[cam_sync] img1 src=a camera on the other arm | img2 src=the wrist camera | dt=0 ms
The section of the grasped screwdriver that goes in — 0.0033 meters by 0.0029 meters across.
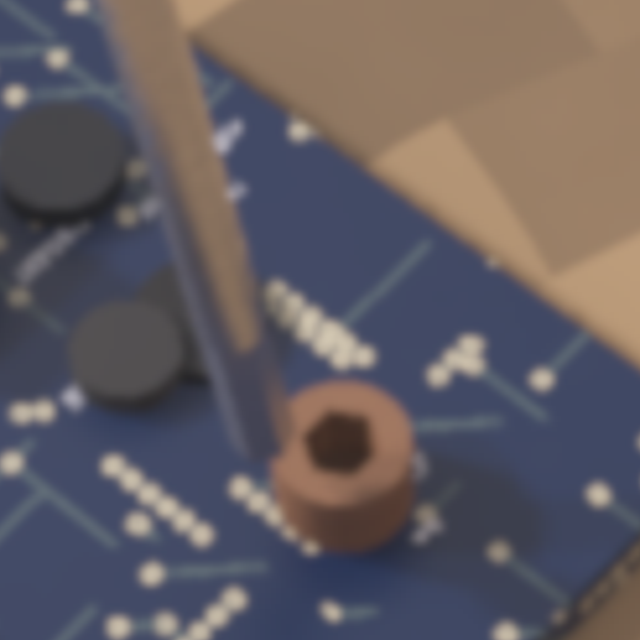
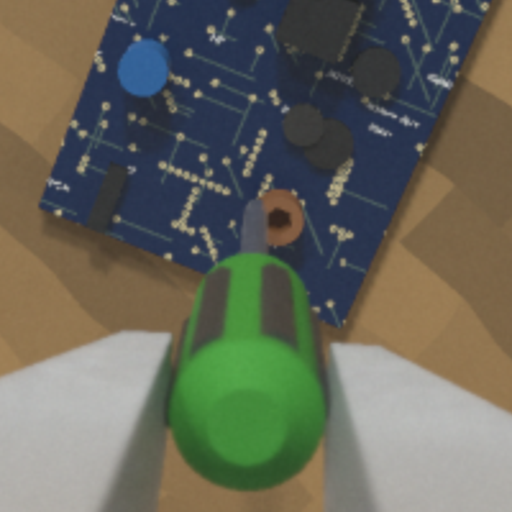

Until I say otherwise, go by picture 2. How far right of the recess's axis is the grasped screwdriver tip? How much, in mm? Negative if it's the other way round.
-3

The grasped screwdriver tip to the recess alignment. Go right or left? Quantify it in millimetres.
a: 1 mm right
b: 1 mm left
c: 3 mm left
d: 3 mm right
d

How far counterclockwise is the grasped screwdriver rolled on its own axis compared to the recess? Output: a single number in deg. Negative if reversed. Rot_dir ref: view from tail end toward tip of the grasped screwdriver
19

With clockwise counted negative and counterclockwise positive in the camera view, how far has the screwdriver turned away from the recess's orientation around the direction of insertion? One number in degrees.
+19°

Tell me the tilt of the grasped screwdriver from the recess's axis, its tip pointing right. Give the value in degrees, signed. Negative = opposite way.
-1

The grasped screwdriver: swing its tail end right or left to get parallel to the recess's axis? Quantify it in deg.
left, 1 degree

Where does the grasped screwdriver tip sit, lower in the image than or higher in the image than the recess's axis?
higher

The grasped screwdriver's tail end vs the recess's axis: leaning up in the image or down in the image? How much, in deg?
up, 7 degrees

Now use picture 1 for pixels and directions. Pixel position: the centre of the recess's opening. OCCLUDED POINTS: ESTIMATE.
[341, 443]

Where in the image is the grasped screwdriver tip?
[264, 439]

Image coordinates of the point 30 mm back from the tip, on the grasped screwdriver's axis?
[155, 66]

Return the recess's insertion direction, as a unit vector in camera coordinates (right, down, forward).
[0.05, 0.50, 0.86]

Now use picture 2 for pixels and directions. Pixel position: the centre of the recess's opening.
[278, 221]

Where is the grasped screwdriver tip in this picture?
[255, 209]

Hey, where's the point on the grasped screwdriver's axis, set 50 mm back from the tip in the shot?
[253, 266]

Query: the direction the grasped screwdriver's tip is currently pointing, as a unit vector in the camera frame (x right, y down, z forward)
[0.05, -0.20, 0.98]

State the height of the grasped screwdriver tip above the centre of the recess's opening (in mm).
4 mm

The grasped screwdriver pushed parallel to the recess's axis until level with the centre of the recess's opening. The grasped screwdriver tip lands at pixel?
[256, 202]

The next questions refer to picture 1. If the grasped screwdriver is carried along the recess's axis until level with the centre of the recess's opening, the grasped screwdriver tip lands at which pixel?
[268, 480]

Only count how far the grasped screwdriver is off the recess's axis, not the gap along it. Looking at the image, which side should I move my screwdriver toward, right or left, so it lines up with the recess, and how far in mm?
Right, 4 mm

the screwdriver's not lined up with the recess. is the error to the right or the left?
to the left
